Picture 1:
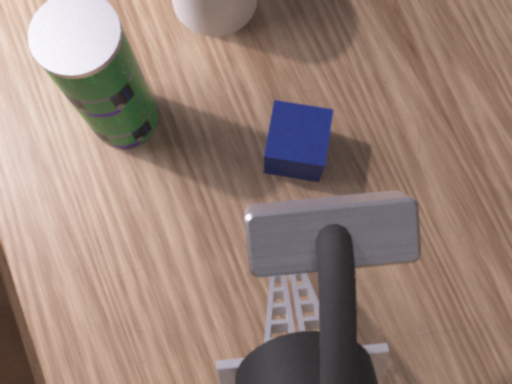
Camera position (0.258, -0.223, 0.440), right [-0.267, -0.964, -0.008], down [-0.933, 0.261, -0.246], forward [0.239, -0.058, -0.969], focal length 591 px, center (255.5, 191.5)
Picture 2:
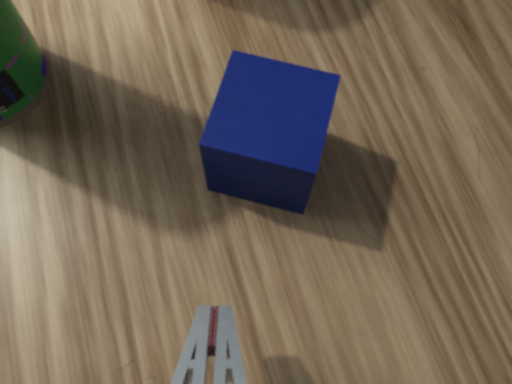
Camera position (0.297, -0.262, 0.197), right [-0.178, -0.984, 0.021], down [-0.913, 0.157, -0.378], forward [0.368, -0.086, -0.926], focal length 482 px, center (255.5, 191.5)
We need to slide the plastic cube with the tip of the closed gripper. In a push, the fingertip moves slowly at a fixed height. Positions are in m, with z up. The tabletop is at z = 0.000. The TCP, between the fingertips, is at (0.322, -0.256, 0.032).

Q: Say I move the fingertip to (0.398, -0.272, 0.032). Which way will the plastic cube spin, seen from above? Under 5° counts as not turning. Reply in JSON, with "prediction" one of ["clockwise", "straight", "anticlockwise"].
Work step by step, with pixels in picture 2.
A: The push goes from (215, 311) to (225, 111).
In picture 2, it goes mostly up.
The center of mass is at (269, 136). Projected to the push's height, it's at (270, 123).
The push's line passes left of the center of mass.
Pushing up, left of the center of mass, turns it clockwise.
Answer: {"prediction": "clockwise"}
